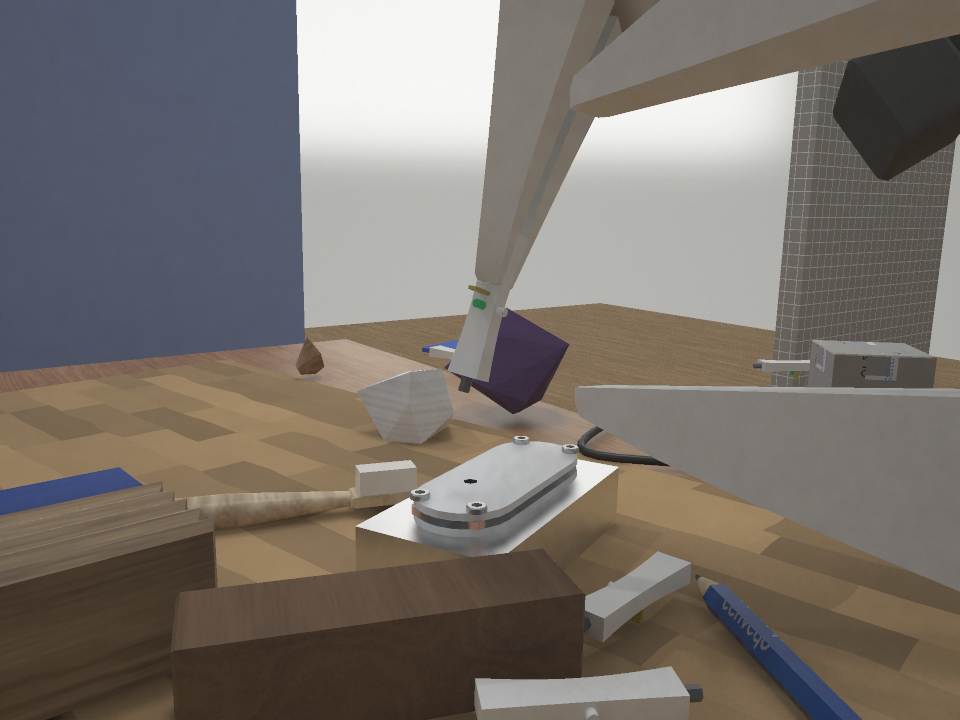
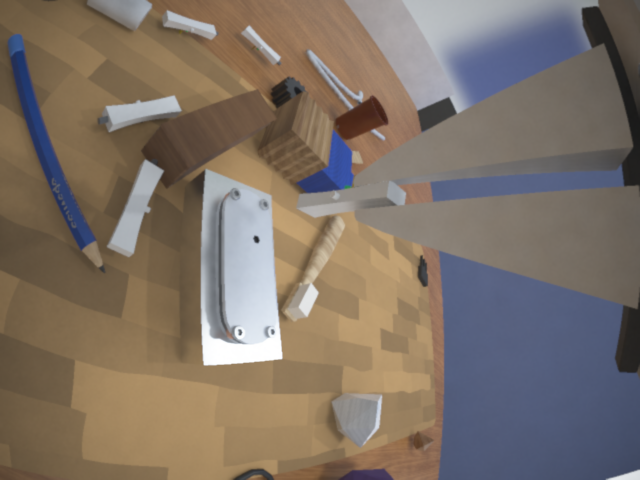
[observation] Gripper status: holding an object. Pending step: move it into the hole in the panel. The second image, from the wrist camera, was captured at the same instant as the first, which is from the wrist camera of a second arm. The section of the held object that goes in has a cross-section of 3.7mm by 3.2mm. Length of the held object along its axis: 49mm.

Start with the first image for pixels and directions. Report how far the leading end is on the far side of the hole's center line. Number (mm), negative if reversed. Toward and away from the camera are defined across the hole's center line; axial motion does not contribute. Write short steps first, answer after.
The first image: leading end at [463, 391], hole at [470, 481]
The second image: leading end at [300, 206], hole at [256, 239]
Let g be the gap along the axis, d the offset away from the first image's camera, and s the offset to the right in the first image
s ≈ -2.5 mm
In the first image it looks 26.1 mm out along the axis: 0.94 g + 0.34 d = 26.1
In the second image it looks -5.7 mm across the axis (down is positive): 1.0 d + 0.03 s = -5.7
Solving: g = 29.8 mm, d = -5.6 mm
=> -5.6

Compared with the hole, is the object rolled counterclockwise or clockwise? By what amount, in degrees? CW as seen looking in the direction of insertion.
Can't tell exactly from this view: probably between 16° clockwise and 15° counterclockwise. A closer look or another angle would help.

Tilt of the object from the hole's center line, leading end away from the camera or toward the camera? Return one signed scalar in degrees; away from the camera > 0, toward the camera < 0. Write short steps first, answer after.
If it were straight, the object would be seen about 76° from end-on
It's seen about 88° from end-on
Its rear end leans 88 - 76 = 12° away from the camera, so its leading end points toward the camera
=> -12

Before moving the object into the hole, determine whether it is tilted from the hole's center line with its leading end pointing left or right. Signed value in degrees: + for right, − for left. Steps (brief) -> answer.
Leading end at [463, 391]
30 mm back along its center line: [490, 294]
If it were straight, that would be at [464, 290]
The difference has a component of 26.4 px right
At about 3.43 px/mm, that's 26.4 / 3.43 = 7.7 mm
Its rear end leans asin(7.7 / 30) = 15° that way, so its leading end points left
=> -15
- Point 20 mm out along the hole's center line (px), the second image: [285, 227]
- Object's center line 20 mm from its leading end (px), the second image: [333, 202]
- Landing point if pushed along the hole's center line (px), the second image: [255, 227]
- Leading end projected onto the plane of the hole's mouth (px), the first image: [462, 487]

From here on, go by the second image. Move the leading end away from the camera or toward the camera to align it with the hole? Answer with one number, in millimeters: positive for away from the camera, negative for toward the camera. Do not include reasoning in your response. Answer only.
-2.4

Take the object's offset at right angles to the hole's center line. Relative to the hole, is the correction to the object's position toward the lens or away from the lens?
Toward the lens
